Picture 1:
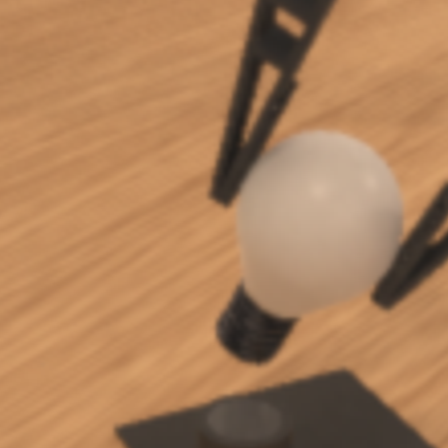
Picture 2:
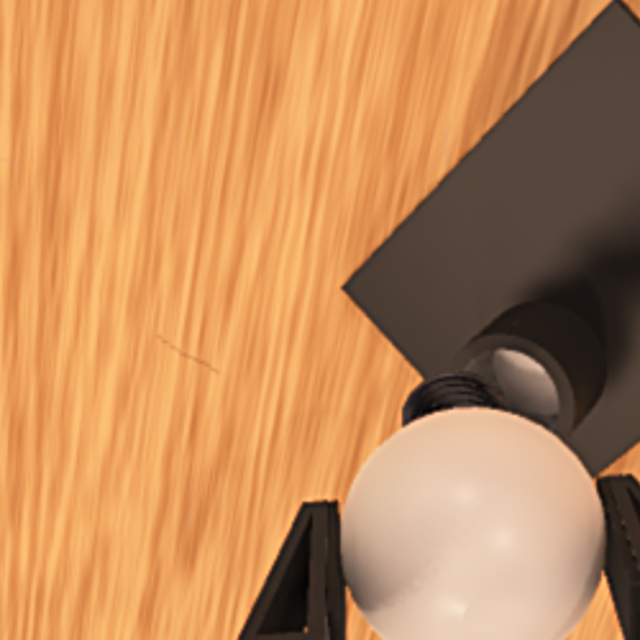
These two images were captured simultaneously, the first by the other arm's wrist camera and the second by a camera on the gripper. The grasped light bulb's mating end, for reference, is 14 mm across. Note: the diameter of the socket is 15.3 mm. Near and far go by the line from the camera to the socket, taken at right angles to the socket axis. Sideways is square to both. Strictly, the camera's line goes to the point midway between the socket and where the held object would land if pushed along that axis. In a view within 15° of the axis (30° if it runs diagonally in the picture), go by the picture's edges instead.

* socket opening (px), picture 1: (245, 419)
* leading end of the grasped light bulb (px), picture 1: (244, 341)
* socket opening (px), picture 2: (507, 401)
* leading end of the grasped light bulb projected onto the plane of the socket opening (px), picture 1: (243, 408)

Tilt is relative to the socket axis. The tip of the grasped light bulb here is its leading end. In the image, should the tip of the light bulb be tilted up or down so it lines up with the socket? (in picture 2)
down

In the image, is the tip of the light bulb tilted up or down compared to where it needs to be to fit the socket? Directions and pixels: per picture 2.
up
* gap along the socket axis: 15.8 mm
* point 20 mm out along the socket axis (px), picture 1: (247, 333)
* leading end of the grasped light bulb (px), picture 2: (453, 415)
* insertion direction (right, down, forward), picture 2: [0.41, -0.41, 0.81]

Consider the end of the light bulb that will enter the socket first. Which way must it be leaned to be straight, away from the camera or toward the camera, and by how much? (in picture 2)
Toward the camera, 15.6°
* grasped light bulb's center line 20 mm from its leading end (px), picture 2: (464, 490)
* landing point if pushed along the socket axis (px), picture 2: (496, 374)
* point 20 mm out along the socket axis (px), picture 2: (453, 456)

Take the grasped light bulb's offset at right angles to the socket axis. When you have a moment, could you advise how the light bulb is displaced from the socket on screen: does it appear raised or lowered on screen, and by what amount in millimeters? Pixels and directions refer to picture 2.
Raised, 3.8 mm

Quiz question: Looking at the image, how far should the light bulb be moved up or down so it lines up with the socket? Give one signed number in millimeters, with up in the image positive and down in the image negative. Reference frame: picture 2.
-3.8 mm
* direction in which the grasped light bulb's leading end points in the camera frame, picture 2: [-0.04, -0.49, 0.87]

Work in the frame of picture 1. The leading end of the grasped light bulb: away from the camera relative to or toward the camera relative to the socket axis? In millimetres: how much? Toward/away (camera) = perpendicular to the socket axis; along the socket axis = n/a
4.2 mm away

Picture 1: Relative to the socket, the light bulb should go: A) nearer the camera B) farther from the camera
A
